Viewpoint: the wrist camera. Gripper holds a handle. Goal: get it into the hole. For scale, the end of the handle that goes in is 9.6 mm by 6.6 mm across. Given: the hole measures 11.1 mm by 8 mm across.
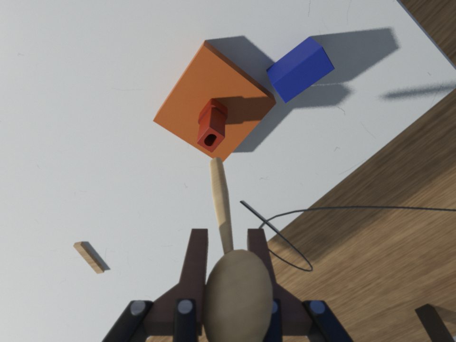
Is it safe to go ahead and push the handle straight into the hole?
No. Tilt the handle's back end 5° left and 8° to the far side, pivoting on its leading end. Roll it 21° counterclockwise, as seen from its back end. Move the handle 4.6 mm left and 4.1 mm to the near side. Then guide it straight in.
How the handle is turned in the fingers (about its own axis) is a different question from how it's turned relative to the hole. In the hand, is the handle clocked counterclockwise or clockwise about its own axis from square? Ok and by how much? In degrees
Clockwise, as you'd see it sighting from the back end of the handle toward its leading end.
counterclockwise, 32°
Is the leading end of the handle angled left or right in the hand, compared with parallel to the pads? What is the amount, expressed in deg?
left, 6°
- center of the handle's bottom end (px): [215, 160]
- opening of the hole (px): [210, 140]
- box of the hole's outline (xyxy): [204, 133, 217, 146]
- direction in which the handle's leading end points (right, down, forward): [-0.10, -0.45, 0.89]
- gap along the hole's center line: 20.2 mm
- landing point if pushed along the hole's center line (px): [216, 145]
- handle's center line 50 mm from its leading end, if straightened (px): [212, 209]
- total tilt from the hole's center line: 10°
